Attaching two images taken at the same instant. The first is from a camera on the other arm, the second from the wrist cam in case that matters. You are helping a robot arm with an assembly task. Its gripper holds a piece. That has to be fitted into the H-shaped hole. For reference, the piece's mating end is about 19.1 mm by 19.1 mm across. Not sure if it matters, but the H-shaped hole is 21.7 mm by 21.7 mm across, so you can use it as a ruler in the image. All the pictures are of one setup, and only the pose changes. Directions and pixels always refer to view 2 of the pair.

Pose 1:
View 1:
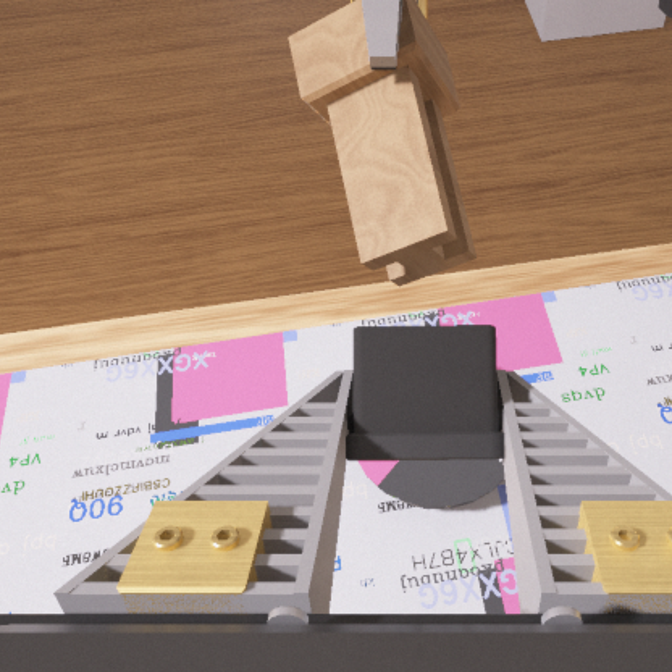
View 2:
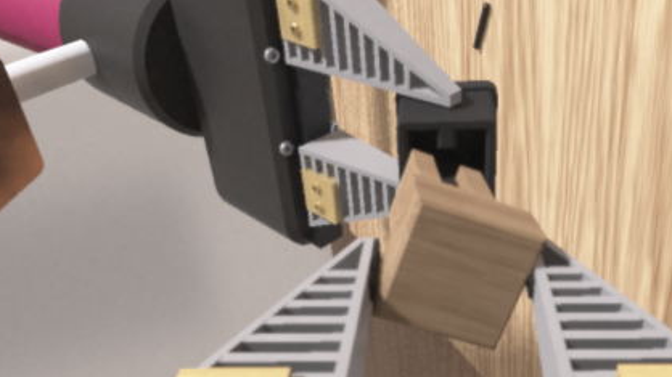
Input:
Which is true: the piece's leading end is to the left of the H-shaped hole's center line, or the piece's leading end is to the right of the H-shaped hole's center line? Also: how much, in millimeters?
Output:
3.7 mm left

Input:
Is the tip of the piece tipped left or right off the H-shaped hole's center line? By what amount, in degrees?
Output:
6° left

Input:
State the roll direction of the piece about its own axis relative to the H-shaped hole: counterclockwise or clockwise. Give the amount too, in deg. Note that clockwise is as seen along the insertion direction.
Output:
23° clockwise

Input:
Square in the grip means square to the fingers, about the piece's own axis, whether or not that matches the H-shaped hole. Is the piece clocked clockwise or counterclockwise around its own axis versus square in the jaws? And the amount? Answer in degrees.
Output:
22° clockwise

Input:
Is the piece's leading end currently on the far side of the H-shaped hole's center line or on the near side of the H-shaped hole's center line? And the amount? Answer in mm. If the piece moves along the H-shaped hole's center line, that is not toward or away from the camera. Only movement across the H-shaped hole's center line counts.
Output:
0.2 mm to the near side
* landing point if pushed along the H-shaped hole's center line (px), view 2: (434, 166)

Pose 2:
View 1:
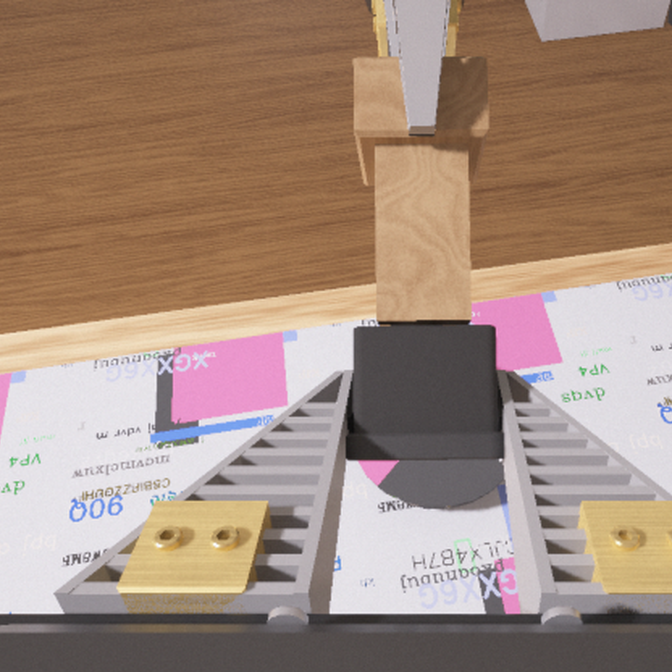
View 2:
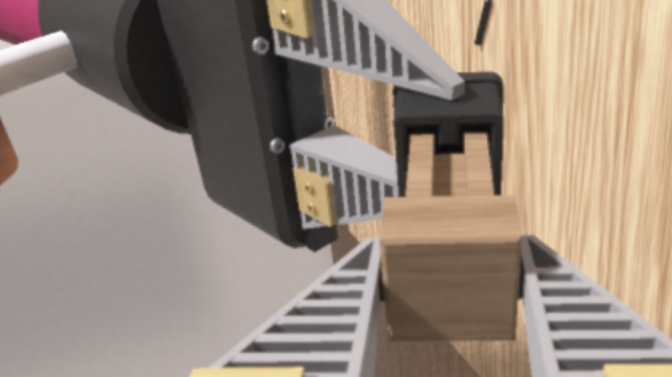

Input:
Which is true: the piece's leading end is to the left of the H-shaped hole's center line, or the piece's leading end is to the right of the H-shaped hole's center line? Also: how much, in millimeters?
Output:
0.0 mm

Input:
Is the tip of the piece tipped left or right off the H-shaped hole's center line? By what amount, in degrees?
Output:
0°

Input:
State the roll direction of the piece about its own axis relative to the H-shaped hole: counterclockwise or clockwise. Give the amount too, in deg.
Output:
0°

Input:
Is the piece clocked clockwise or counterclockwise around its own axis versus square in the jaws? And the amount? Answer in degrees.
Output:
0°

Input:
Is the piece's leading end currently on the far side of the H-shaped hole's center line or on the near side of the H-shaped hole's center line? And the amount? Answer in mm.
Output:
0.0 mm
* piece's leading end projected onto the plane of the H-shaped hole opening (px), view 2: (449, 164)

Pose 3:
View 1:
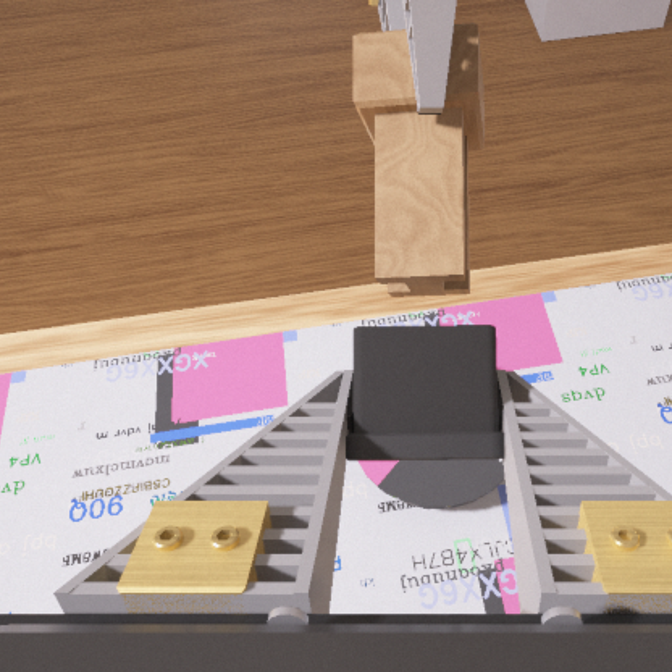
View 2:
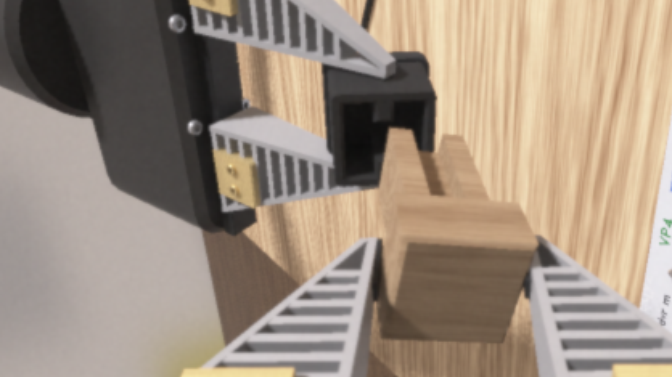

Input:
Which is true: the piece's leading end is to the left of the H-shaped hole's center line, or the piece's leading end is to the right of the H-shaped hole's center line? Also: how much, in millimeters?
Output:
7.5 mm right

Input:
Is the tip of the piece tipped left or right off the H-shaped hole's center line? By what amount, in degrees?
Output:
0°

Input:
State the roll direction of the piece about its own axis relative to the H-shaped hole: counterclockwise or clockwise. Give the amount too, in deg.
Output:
9° clockwise

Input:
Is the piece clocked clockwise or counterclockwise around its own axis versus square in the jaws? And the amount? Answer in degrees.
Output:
13° clockwise

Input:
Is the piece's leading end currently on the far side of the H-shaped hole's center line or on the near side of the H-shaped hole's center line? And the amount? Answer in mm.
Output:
2.6 mm to the far side
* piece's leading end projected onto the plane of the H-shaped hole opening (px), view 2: (412, 142)

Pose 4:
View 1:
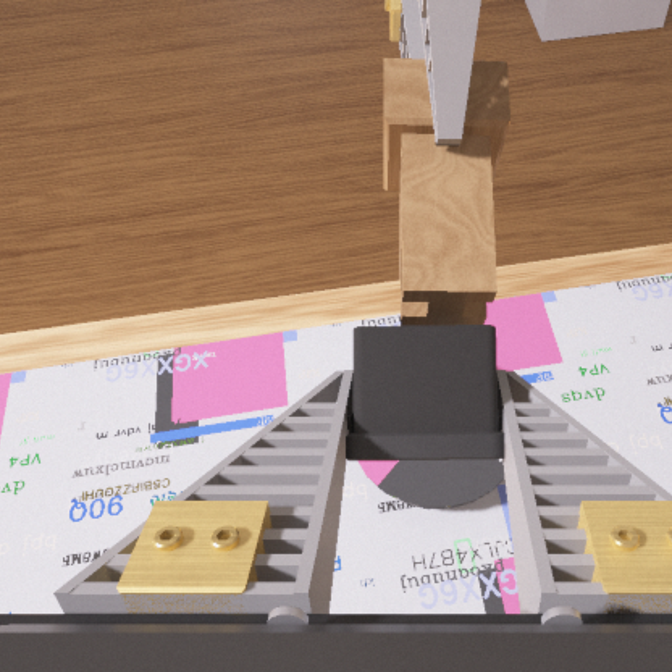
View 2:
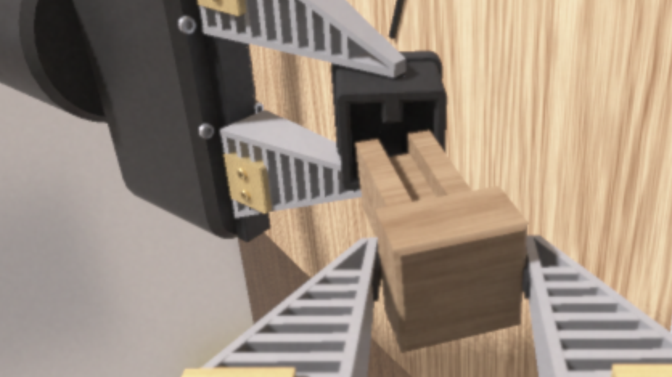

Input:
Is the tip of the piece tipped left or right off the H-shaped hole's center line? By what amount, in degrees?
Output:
11° left

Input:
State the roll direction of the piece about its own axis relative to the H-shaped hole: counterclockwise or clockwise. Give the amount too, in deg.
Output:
3° counterclockwise

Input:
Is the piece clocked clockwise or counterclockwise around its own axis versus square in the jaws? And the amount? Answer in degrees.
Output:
0°

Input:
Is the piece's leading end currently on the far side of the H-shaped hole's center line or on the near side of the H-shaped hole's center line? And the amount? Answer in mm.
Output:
4.9 mm to the far side
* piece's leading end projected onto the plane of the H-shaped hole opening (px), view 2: (393, 159)
